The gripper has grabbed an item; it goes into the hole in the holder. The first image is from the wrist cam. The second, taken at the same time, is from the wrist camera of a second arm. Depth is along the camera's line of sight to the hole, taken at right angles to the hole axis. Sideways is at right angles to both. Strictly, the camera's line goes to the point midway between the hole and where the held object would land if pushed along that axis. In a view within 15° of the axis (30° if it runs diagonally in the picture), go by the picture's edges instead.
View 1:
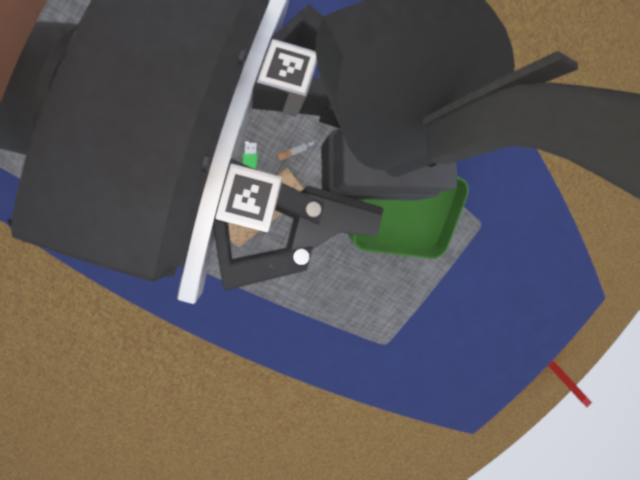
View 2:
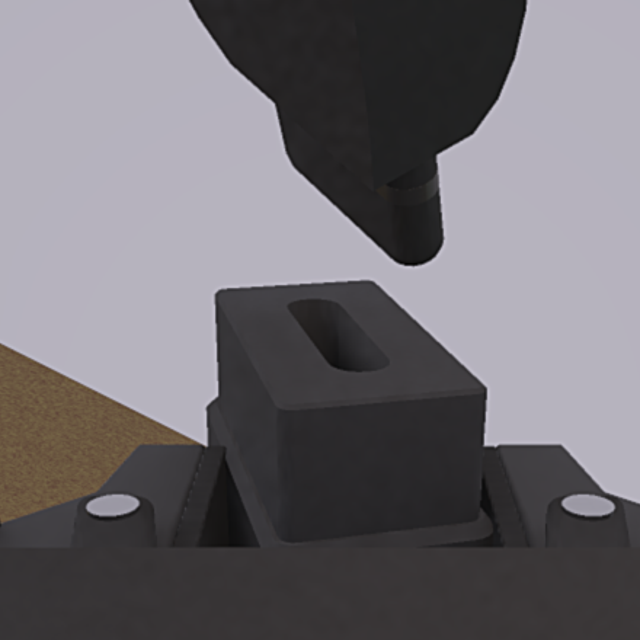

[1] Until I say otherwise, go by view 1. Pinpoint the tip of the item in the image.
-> (425, 157)
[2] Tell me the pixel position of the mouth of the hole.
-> (403, 155)
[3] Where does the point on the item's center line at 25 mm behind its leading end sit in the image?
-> (420, 104)
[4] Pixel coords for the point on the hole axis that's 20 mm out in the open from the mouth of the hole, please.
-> (433, 140)
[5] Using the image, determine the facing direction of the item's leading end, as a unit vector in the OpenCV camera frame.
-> [0.31, 0.24, 0.92]
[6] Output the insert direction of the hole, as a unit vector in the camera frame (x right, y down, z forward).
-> [-0.16, -0.03, 0.99]
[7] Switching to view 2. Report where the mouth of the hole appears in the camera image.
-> (334, 332)
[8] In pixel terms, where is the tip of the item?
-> (362, 200)
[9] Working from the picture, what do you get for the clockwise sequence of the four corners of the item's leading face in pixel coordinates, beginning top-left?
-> (283, 157), (322, 135), (449, 247), (406, 273)
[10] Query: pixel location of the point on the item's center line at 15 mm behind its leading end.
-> (340, 71)
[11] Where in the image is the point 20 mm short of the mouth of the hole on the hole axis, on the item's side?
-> (336, 129)
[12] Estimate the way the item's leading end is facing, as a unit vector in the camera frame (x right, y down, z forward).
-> [0.13, 0.58, 0.80]
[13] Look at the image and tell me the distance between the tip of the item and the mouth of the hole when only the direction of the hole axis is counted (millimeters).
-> 13 mm
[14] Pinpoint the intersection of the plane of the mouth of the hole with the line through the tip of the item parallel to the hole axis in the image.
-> (360, 327)
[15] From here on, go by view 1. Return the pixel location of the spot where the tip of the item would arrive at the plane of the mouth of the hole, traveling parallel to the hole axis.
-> (406, 165)
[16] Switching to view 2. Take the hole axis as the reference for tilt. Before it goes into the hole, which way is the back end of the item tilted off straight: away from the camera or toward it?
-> The back end is tilted 31° toward the camera.
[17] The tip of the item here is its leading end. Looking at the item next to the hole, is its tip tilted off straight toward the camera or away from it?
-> Its tip is tilted off away from the camera.
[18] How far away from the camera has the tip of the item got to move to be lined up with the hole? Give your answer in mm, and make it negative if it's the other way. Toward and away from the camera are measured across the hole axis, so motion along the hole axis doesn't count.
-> -2
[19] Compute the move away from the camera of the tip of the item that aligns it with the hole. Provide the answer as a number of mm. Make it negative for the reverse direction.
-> -2
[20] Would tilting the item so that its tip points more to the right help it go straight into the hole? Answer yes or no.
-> no
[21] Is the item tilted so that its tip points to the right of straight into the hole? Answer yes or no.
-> yes
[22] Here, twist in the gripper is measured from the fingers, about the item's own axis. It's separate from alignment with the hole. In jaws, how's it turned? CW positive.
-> -20°
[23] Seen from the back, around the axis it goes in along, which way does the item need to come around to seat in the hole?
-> Clockwise
